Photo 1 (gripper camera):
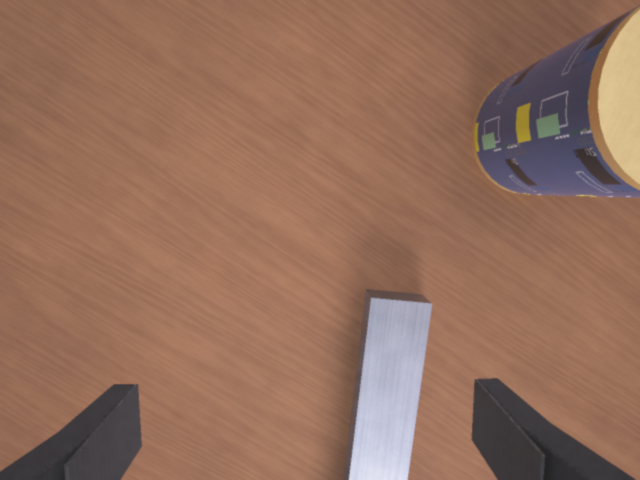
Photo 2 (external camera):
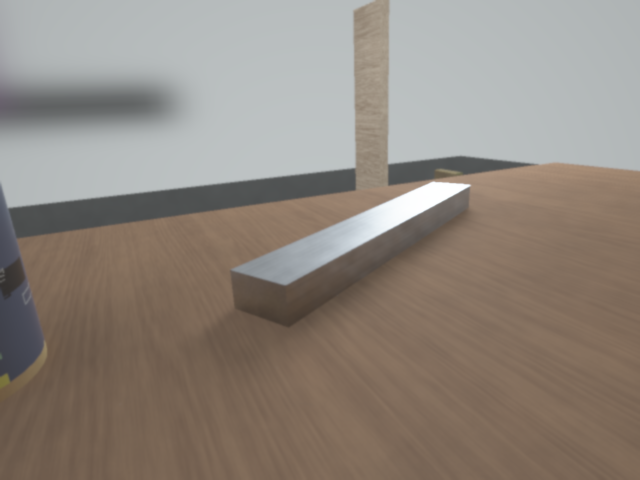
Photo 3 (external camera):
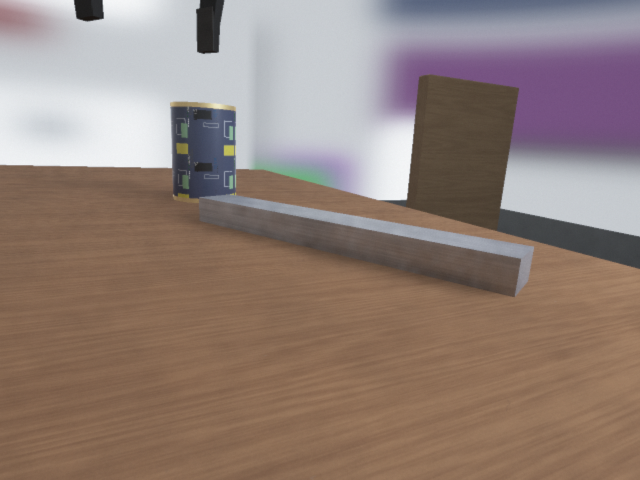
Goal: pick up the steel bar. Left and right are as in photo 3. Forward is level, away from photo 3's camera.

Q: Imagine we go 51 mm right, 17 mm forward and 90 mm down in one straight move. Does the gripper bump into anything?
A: No.
